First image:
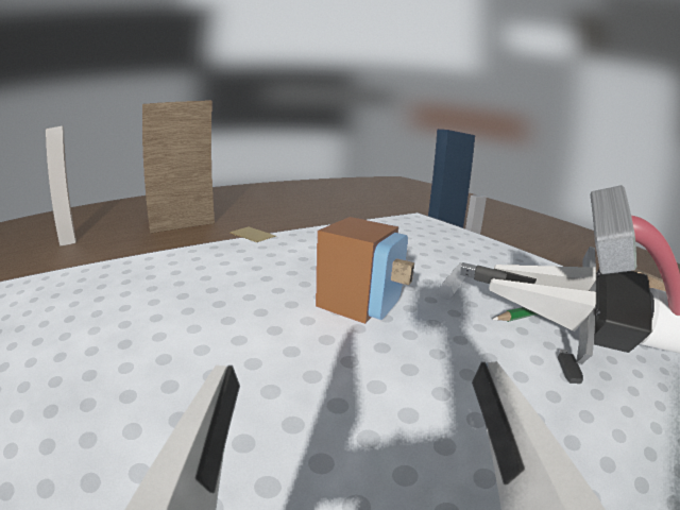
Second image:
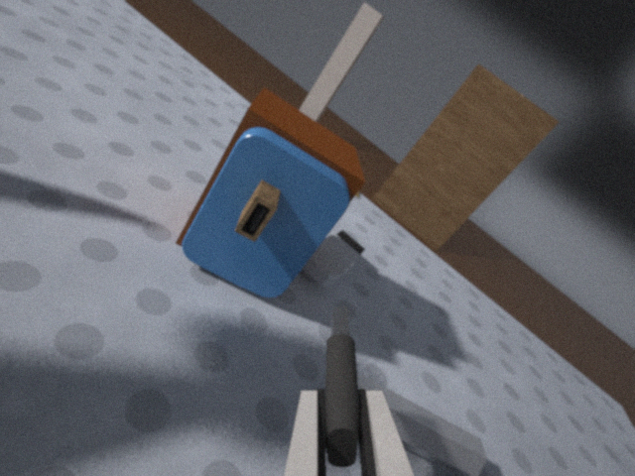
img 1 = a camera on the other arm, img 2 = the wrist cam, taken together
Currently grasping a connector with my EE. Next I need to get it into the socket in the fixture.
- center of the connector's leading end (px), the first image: (461, 268)
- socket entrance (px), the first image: (411, 274)
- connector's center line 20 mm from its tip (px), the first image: (485, 274)
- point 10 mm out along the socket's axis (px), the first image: (424, 277)
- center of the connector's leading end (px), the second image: (339, 323)
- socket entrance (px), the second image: (255, 219)
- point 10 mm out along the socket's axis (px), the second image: (250, 234)
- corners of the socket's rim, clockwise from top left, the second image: (258, 202), (271, 209), (253, 236), (240, 230)
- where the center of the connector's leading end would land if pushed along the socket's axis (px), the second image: (335, 260)
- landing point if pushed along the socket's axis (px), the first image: (423, 259)

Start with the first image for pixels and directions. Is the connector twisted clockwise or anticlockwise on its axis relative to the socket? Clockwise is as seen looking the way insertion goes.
anticlockwise

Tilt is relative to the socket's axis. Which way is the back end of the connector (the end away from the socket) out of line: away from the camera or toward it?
Toward it

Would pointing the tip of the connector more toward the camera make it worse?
No

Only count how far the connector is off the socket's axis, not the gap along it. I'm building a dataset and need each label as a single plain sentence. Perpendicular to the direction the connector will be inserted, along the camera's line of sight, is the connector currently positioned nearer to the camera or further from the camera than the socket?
It is positioned further from the camera.

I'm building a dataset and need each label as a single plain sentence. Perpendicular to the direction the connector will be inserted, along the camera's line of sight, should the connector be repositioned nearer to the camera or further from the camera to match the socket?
It should be repositioned nearer to the camera.

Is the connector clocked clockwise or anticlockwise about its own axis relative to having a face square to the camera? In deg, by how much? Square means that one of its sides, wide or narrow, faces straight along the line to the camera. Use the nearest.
Unclear from this view: probably between 55° clockwise and 22° clockwise. I'd look again from closer, or from another side.
